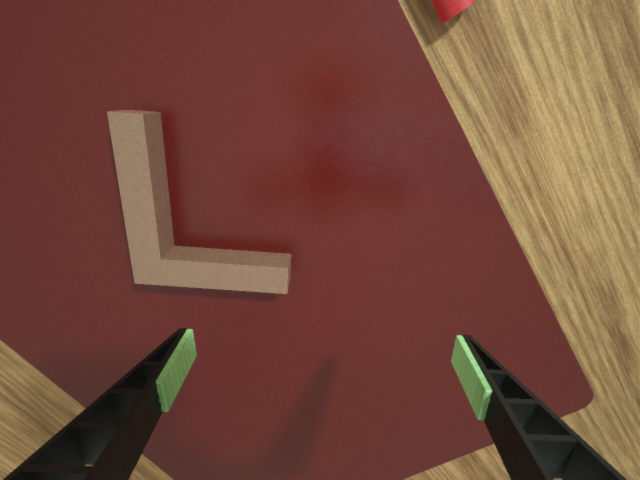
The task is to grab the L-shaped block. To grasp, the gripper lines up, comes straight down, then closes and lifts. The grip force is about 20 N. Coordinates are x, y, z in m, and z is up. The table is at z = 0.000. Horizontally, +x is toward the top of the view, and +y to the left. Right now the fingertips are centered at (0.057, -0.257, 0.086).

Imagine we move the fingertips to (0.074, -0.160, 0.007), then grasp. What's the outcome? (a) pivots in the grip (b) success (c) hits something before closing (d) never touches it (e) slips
b

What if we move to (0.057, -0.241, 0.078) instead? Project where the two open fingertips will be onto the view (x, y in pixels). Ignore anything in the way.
(158, 327) and (401, 333)

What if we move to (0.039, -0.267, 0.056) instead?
(243, 331) and (446, 336)

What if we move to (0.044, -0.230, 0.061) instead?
(157, 328) and (367, 333)

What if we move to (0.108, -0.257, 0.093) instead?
(161, 214) and (488, 220)

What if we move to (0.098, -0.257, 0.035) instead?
(222, 194) and (428, 198)

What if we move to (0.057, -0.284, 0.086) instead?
(267, 343) and (527, 349)

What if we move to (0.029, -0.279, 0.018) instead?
(280, 303) and (444, 307)

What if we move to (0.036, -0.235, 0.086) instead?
(144, 384) and (385, 391)
